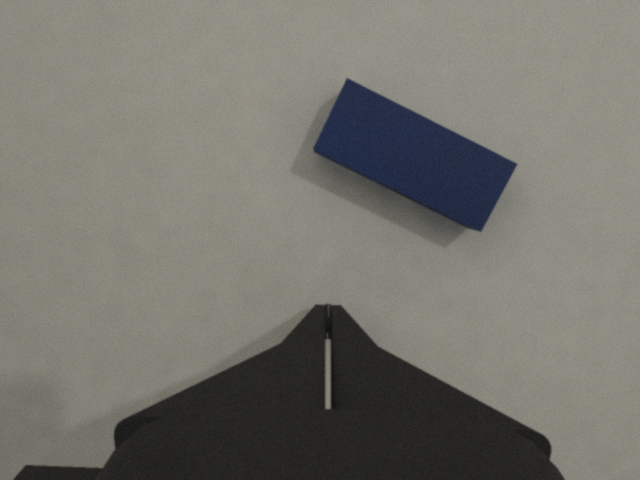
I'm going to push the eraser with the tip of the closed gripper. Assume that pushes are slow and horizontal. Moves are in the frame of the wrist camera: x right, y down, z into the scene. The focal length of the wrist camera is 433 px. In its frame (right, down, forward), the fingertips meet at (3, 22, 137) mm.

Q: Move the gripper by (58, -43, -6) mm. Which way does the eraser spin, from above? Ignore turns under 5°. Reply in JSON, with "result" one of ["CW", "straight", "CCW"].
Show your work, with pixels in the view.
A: The push goes from (328, 310) to (519, 173).
In the view, it goes mostly right.
The center of mass is at (411, 157).
The push's line passes below the center of mass.
Pushing right, below the center of mass, turns it counterclockwise.
Answer: {"result": "CCW"}
